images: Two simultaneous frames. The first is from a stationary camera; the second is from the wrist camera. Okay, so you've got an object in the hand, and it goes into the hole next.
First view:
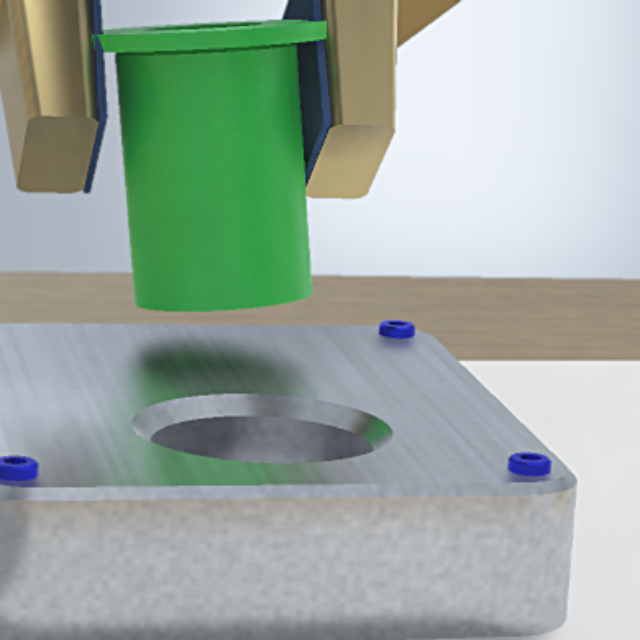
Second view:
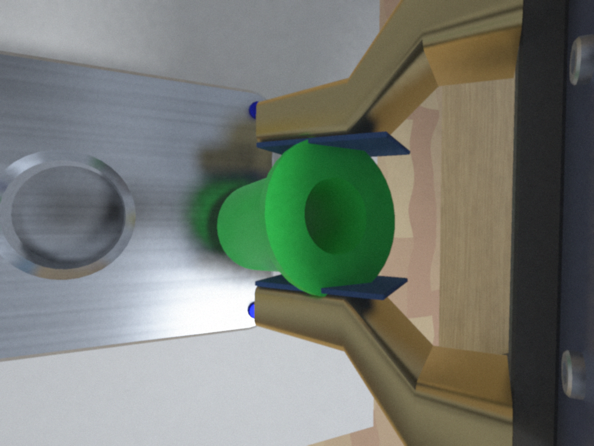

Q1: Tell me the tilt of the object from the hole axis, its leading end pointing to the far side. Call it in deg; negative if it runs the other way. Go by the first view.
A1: -4
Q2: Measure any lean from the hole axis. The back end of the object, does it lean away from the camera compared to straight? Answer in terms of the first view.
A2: Yes
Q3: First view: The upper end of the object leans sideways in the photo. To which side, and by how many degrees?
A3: Left, 6°
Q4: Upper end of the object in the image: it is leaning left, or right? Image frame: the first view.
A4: left
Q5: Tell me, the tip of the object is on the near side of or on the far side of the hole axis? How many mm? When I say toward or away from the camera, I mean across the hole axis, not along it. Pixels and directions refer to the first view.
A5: Far side, 42.1 mm
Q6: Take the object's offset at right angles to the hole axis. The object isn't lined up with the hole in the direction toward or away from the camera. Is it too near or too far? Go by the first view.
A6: Too far
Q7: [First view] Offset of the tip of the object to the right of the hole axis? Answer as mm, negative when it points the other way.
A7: -5.1
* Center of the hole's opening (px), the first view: (263, 426)
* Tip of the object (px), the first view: (223, 298)
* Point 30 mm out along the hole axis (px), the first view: (275, 148)
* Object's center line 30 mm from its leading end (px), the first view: (205, 49)
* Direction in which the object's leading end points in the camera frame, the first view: [0.05, 0.98, 0.22]
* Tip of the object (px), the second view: (258, 226)
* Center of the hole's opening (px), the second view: (65, 215)
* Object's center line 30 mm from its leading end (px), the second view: (328, 217)
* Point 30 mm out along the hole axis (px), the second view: (44, 216)
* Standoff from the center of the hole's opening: 4.6 mm
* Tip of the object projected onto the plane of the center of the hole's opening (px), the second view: (252, 226)
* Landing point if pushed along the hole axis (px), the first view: (222, 335)
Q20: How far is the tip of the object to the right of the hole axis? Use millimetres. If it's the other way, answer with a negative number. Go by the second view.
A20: +42.3
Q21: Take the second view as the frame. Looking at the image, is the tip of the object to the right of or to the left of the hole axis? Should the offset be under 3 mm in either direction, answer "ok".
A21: Right
